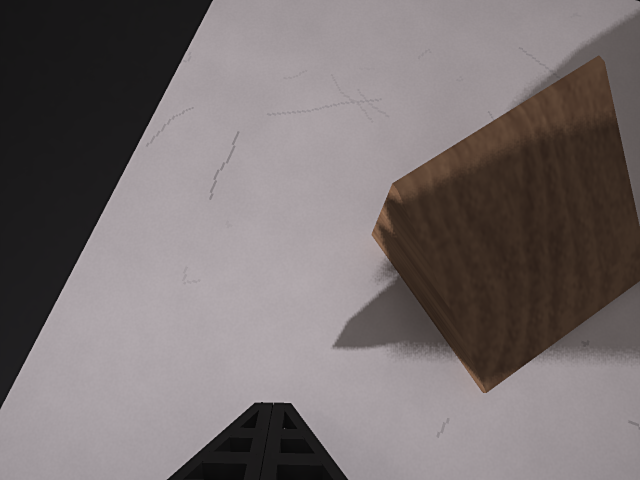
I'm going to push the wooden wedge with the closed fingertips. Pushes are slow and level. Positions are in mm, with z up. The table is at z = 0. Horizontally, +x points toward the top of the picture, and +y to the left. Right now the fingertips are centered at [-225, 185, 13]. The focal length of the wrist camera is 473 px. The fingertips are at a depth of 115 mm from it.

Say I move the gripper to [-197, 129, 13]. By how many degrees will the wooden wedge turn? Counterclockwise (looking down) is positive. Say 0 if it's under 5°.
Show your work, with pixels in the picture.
The push goes from [273, 409] to [491, 296].
In the picture, it goes mostly right.
The center of mass is at [507, 219].
The push's line passes below the center of mass.
Pushing right, below the center of mass, turns it counterclockwise.
Answer: 17
